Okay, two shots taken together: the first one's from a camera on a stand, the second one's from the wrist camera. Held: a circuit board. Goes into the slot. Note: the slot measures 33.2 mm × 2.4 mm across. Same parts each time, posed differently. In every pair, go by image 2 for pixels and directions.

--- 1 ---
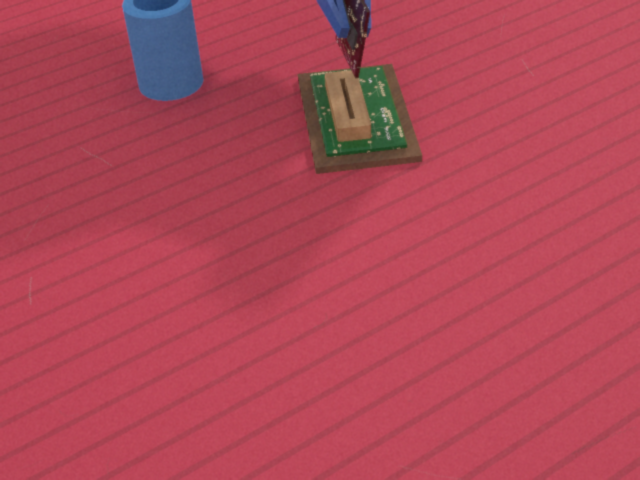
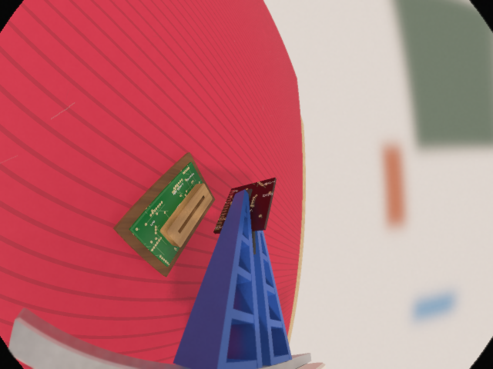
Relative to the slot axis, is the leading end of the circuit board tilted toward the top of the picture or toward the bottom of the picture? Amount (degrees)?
down, 8 degrees

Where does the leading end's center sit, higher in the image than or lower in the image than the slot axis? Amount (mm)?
higher, 2.7 mm
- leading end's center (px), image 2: [223, 209]

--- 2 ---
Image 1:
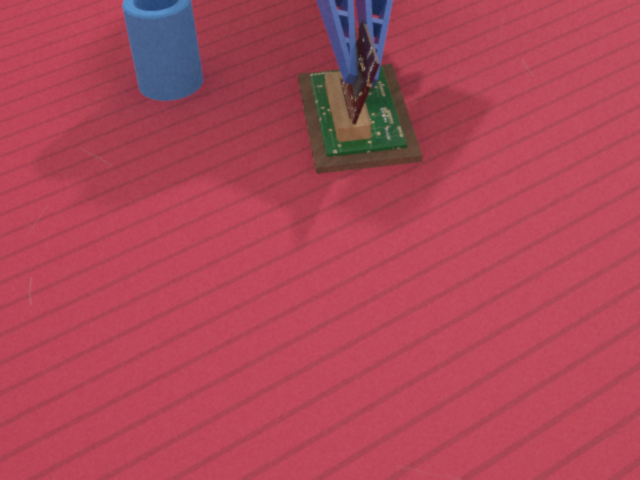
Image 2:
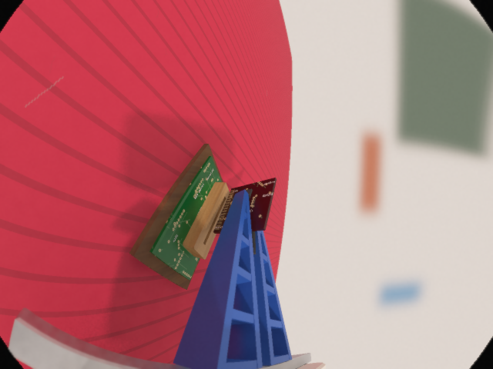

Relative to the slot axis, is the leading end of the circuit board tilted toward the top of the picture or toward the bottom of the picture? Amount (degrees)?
down, 12 degrees

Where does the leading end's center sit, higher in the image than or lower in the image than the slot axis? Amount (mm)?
higher, 6.0 mm
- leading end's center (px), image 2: [223, 209]
